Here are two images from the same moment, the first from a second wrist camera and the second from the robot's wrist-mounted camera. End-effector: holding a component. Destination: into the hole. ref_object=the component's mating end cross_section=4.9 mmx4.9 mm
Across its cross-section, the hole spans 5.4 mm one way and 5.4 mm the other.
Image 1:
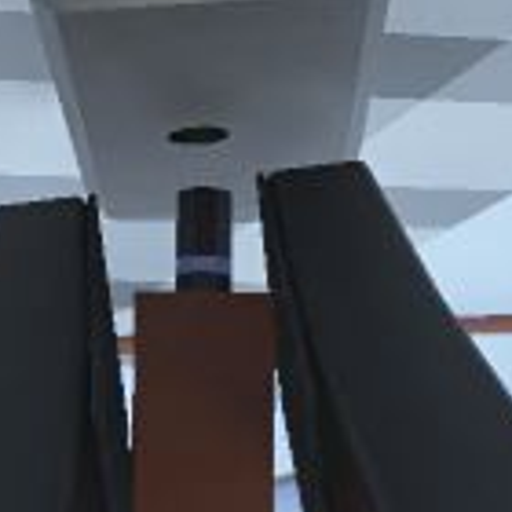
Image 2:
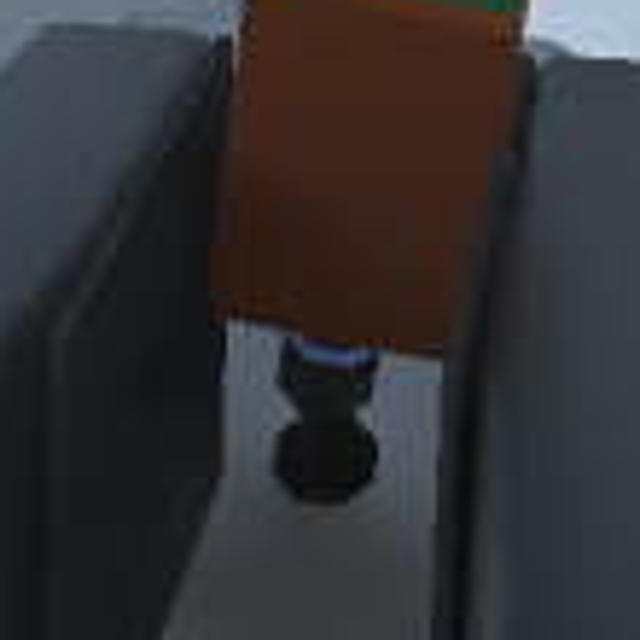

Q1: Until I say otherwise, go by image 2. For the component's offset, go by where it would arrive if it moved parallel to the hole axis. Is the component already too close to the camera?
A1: No

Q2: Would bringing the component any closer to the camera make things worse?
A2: No

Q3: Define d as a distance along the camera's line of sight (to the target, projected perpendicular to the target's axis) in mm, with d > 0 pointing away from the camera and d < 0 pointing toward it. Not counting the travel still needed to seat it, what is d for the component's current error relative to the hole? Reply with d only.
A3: 2.1

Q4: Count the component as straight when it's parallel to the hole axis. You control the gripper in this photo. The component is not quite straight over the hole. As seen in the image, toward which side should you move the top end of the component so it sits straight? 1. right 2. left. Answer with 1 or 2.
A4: 2

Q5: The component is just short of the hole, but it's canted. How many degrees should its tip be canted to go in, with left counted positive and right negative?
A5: -4°
